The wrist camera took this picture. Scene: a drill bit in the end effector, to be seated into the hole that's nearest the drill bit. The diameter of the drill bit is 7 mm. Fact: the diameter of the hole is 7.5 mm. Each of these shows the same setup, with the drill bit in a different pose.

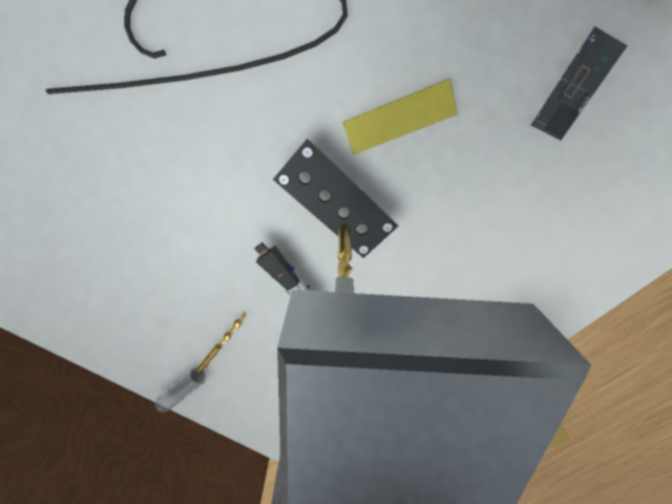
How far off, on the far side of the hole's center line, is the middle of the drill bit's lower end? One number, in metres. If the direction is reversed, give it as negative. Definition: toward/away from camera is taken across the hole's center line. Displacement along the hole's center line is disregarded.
0.0000
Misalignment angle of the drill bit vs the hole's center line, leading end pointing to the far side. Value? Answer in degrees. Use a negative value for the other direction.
0
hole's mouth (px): [343, 213]

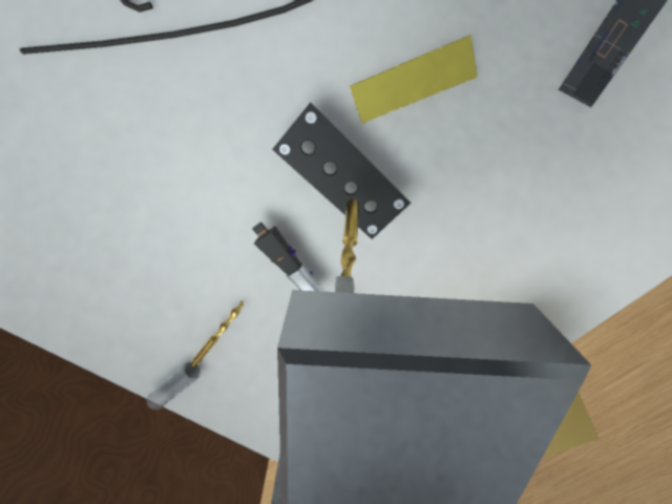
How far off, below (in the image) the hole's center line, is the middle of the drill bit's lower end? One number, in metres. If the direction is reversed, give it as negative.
0.0041
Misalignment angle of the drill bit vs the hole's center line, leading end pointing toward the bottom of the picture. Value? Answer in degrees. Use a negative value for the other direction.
-12
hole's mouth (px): [351, 188]

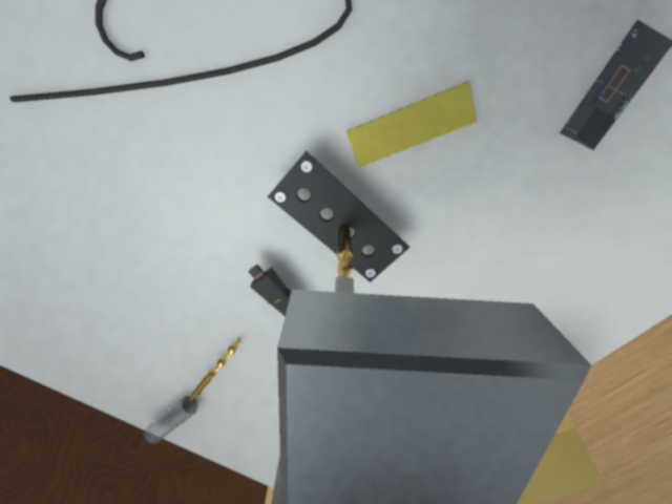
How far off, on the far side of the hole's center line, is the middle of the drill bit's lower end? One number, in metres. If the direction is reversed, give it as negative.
-0.0033
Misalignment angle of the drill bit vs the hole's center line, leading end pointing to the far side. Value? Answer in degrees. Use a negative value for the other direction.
0
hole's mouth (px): [348, 233]
